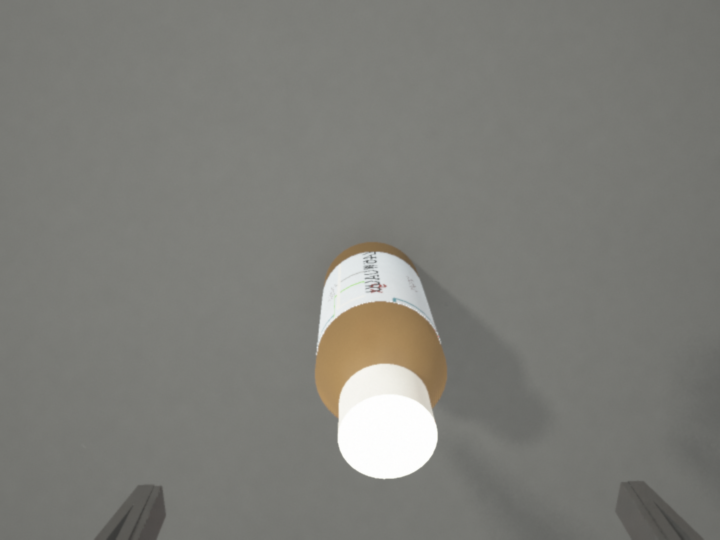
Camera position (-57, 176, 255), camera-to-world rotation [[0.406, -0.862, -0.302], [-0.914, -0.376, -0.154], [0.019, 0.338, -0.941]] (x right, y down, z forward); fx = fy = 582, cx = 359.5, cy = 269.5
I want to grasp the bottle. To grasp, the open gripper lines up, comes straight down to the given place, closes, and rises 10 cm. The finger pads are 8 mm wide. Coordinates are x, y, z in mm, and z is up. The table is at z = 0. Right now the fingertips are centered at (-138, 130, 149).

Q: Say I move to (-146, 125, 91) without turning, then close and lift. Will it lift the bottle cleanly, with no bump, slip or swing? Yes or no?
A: Yes

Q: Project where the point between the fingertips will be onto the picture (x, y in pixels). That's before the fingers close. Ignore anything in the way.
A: (380, 395)

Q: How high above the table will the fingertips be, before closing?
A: 91 mm

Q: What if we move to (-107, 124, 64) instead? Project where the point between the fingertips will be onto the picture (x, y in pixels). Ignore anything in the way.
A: (425, 265)

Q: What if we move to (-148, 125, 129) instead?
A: (387, 479)

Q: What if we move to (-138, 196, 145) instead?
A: (112, 386)

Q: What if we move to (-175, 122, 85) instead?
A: (354, 454)

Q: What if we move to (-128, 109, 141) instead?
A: (486, 471)

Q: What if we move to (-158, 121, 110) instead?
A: (378, 466)
